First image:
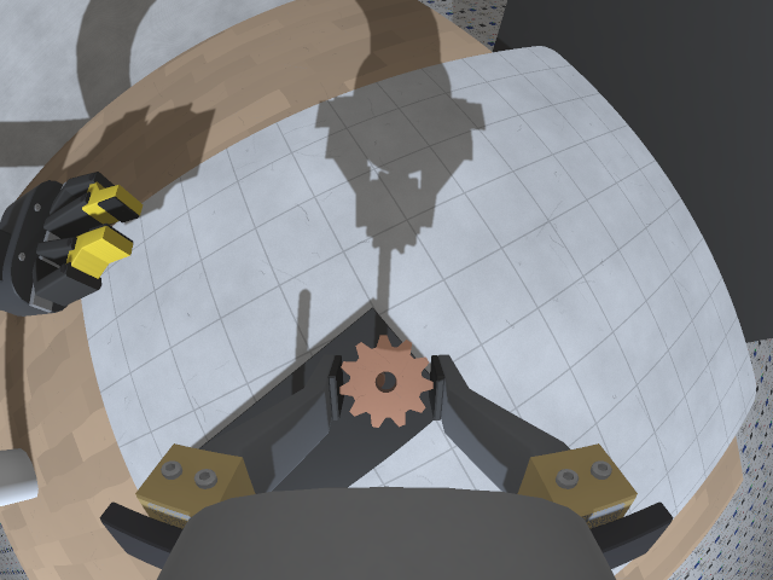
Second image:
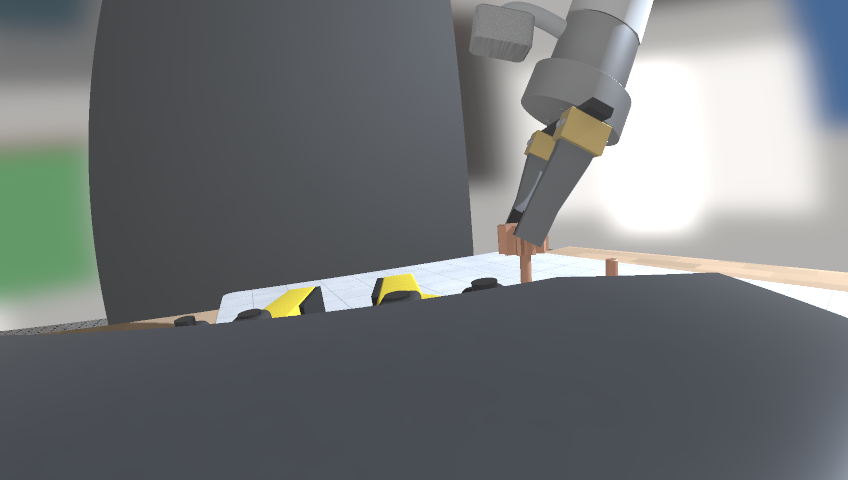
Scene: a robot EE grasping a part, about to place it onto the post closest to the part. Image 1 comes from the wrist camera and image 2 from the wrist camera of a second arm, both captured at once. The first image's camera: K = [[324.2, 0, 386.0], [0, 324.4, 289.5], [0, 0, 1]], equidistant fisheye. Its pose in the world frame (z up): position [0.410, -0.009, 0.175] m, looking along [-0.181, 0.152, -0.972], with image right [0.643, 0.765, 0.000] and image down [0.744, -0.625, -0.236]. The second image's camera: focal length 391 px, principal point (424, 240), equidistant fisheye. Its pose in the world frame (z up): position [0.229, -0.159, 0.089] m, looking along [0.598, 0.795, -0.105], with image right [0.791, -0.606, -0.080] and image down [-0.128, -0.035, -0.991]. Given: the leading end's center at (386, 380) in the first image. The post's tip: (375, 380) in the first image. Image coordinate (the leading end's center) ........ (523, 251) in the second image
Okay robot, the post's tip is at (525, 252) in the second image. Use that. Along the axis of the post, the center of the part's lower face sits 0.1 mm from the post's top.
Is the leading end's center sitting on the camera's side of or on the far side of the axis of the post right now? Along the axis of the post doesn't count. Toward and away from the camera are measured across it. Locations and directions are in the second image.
Far side

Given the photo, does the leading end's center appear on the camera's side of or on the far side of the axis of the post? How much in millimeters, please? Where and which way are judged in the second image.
Far side, 4 mm

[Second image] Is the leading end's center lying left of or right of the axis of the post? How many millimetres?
Left, 1 mm

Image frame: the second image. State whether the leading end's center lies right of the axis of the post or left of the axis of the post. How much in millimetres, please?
Left, 1 mm
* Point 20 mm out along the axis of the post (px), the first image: (373, 382)
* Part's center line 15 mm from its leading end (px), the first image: (386, 381)
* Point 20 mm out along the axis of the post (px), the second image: (523, 219)
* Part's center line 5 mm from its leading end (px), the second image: (523, 243)
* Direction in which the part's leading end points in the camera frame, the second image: [0.08, 0.99, 0.11]
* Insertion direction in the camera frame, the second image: [0.08, 0.99, 0.11]
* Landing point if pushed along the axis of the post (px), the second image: (523, 252)
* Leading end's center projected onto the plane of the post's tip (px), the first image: (386, 380)
